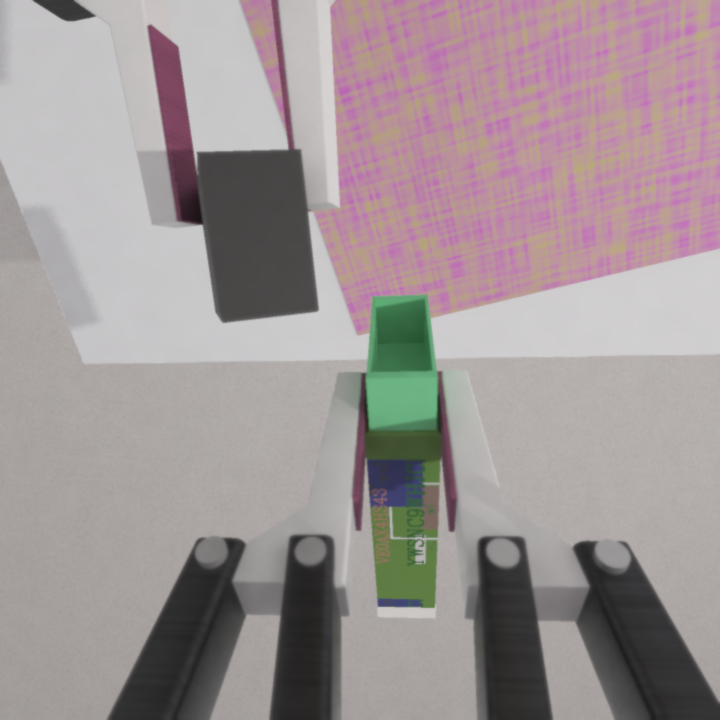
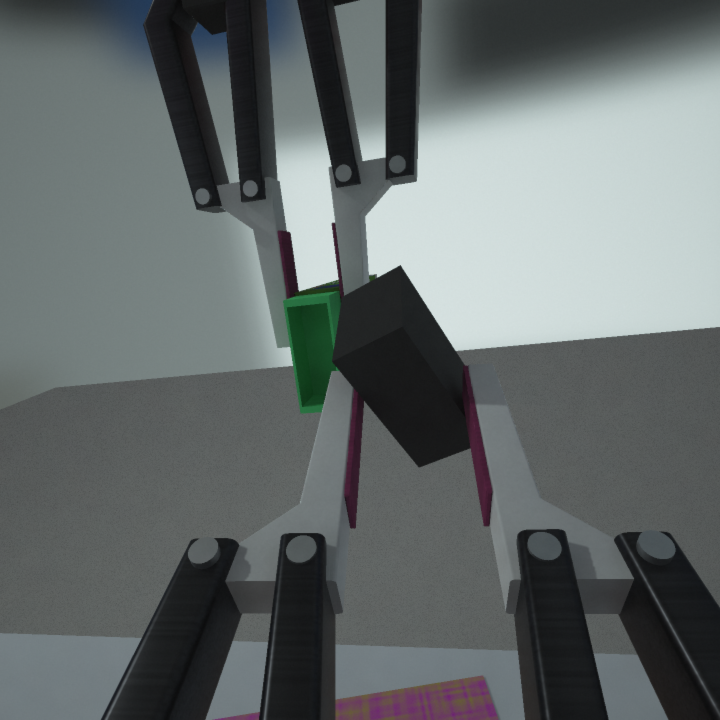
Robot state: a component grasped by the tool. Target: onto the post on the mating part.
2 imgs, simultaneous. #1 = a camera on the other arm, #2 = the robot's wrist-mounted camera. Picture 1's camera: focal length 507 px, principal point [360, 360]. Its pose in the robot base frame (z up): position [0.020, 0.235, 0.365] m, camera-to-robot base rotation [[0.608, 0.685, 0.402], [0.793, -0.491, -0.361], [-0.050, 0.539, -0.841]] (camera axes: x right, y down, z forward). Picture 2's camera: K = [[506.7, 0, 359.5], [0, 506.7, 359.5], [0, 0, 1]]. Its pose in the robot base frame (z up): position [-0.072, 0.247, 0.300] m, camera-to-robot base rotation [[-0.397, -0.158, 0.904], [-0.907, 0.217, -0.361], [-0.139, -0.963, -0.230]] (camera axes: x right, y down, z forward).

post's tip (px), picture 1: [400, 331]
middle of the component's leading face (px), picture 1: [259, 312]
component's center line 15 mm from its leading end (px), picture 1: [249, 237]
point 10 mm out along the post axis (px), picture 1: [399, 289]
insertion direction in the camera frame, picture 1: [0.06, 0.82, 0.56]
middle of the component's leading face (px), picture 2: [408, 335]
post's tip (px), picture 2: [314, 356]
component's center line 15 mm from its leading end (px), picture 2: [410, 370]
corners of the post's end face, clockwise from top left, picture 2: [282, 300], [328, 295], [344, 410], [300, 413]
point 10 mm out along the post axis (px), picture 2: [304, 364]
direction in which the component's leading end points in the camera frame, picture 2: [0.05, -0.60, 0.80]
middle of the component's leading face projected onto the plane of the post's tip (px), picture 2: [411, 330]
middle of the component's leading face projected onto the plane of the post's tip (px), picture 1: [266, 346]
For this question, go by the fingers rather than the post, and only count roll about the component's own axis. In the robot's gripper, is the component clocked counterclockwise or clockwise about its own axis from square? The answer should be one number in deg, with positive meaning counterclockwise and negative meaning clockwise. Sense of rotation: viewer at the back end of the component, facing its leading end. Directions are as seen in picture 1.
27
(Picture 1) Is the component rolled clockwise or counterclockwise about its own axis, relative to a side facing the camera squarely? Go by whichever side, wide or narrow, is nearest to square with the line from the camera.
counterclockwise
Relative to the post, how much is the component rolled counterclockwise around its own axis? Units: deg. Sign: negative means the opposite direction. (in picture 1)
23
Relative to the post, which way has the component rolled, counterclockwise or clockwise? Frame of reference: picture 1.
counterclockwise
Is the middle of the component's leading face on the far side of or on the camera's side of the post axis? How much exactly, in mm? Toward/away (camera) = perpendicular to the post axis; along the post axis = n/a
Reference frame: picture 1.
0.5 mm to the camera's side
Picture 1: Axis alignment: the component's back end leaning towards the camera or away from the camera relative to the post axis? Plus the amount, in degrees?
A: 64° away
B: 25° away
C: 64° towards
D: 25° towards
B
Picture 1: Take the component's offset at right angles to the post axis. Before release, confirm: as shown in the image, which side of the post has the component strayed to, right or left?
Left
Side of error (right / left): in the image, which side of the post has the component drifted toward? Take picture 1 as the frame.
Left
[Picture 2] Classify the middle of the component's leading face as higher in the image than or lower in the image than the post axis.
higher
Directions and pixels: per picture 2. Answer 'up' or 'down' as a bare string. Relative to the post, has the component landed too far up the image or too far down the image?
up
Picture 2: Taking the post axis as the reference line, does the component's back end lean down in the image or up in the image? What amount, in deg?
24° down
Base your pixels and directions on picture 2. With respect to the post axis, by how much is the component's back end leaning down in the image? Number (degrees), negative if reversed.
24
